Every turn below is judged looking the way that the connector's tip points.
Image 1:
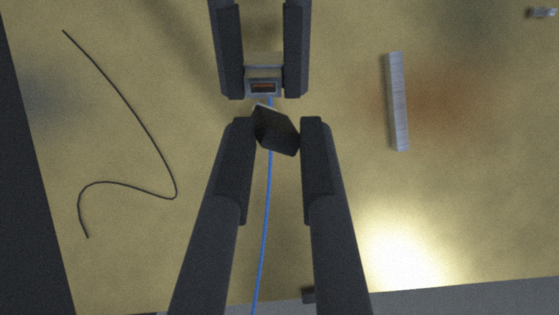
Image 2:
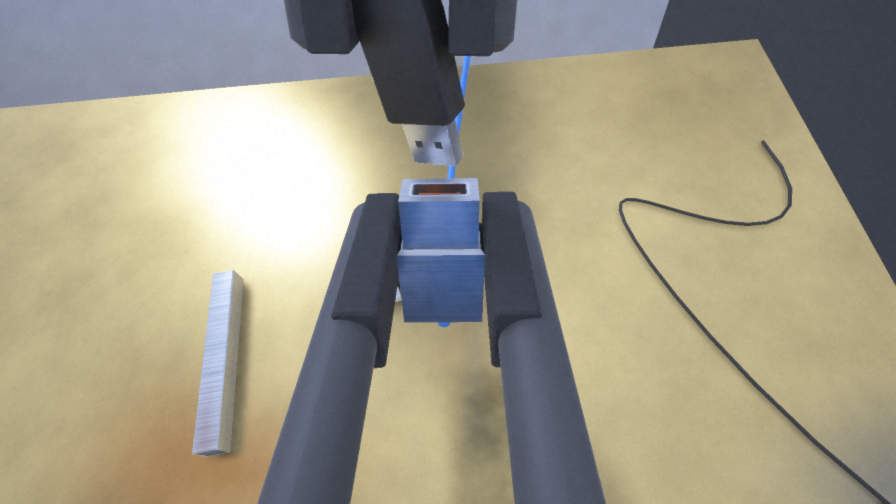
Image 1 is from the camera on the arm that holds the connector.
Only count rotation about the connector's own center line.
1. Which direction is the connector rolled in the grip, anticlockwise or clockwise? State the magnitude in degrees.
clockwise, 26°
